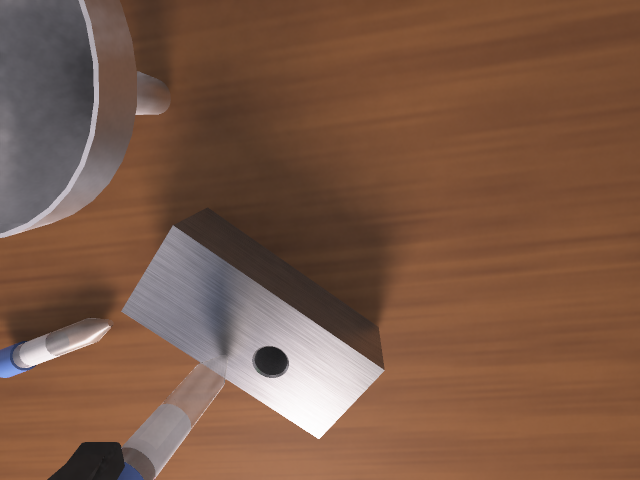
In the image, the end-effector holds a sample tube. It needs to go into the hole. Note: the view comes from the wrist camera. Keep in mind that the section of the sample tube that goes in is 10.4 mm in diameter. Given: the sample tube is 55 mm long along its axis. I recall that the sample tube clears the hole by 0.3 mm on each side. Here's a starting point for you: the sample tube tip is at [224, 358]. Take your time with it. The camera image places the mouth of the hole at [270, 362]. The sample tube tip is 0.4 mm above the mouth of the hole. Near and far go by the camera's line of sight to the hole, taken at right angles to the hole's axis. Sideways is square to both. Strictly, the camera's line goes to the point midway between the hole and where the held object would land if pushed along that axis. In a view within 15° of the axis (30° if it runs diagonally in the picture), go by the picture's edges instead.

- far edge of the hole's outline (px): [264, 374]
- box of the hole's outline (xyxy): [254, 347, 287, 376]
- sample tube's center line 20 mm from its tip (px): [189, 401]
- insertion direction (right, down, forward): [0.08, -0.29, 0.95]
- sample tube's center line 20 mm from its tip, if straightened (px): [200, 401]
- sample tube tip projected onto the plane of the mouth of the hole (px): [225, 357]
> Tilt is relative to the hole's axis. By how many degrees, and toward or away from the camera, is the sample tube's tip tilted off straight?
5 degrees, toward the camera.
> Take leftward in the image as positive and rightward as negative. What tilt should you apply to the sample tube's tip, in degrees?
8°
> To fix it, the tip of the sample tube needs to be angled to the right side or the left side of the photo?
It needs to be angled to the left side.
